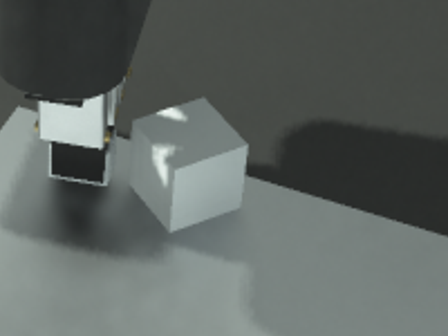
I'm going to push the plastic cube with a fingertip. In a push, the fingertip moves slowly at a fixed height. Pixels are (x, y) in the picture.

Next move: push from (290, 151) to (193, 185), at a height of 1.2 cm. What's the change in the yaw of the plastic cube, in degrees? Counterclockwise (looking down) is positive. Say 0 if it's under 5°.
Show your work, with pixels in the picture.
In the picture, it goes mostly left.
The center of mass is at (186, 164). Projected to the push's height, it's at (186, 172).
The push's line passes below the center of mass.
Pushing left, below the center of mass, turns it clockwise.
Answer: -45
